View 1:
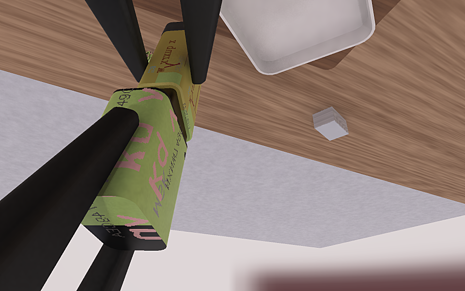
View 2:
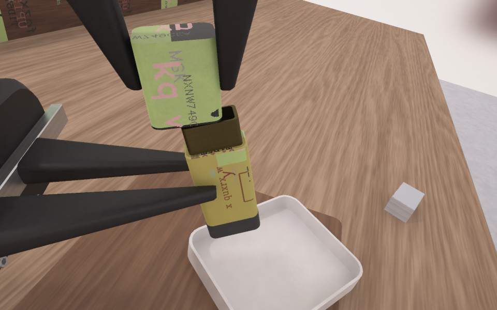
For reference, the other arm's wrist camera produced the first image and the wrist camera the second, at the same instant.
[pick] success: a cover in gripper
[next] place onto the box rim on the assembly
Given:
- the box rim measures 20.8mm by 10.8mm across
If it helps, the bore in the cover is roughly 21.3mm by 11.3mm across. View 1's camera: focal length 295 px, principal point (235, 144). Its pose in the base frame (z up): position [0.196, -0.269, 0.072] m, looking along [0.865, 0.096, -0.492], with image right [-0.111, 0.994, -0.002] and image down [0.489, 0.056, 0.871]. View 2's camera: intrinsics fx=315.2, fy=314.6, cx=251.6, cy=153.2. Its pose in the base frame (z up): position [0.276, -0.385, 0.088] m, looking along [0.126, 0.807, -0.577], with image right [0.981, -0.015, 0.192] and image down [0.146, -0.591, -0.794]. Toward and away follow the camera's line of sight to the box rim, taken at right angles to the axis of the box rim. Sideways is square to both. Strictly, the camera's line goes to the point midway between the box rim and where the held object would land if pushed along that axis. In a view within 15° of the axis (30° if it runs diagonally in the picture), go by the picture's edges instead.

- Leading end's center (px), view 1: (153, 123)
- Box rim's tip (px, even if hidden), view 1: (158, 140)
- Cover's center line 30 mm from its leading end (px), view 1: (118, 227)
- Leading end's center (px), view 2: (186, 115)
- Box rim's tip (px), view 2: (208, 116)
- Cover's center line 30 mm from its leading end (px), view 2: (173, 32)
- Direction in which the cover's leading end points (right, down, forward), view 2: [-0.01, 0.76, 0.65]
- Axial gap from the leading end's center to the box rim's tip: 1.7 mm
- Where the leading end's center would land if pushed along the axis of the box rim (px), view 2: (187, 119)
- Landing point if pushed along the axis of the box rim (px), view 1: (154, 119)
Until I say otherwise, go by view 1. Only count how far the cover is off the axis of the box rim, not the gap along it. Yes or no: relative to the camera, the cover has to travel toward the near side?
No
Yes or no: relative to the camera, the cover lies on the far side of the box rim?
No
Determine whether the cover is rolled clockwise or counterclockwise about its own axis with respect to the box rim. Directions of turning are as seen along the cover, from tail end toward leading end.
Counterclockwise
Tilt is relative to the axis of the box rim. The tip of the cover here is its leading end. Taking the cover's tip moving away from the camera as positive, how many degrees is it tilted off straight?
-7°
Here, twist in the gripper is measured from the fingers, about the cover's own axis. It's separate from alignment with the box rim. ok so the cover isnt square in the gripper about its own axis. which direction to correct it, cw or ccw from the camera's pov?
cw
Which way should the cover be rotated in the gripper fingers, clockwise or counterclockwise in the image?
Clockwise
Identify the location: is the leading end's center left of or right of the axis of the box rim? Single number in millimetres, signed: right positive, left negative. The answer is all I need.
-2.8
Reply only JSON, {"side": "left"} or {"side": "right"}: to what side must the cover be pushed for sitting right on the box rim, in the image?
{"side": "right"}
